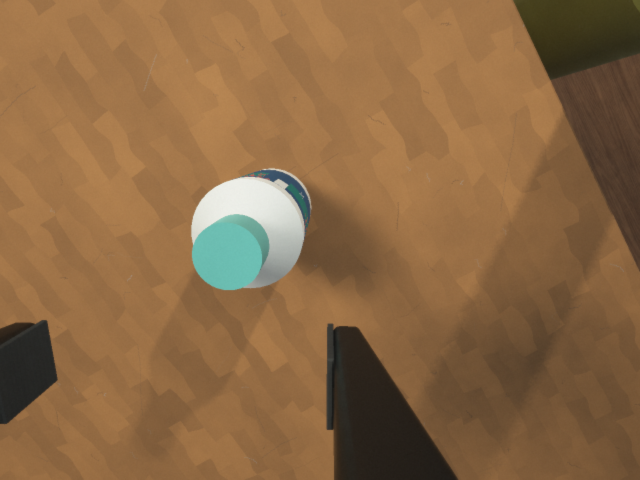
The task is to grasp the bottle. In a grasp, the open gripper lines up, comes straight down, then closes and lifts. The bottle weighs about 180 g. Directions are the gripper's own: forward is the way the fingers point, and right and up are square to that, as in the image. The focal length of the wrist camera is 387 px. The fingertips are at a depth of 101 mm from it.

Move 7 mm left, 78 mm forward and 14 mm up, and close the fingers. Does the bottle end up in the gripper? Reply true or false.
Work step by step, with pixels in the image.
Open fingertips: (152, 234) and (311, 235)
Their height above the table: 107 mm
Way in: clear.
The fingers overlap it by 21 mm from their tips.
Width at the pads: 28 mm
Once gripped, the pads press on it head-on.
Weight: about 180 g
Center of mass: (259, 221), 4 mm horizontally from the middle of where it's gripped
The pads can hold that.
Answer: true

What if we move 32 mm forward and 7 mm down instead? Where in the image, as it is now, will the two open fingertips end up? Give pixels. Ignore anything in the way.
(120, 320) and (327, 323)

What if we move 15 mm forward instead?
(88, 324) and (327, 327)

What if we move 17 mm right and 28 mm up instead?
(103, 246) and (399, 248)

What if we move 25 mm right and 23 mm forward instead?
(181, 314) and (407, 316)

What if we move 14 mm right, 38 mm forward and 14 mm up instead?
(161, 259) and (367, 261)
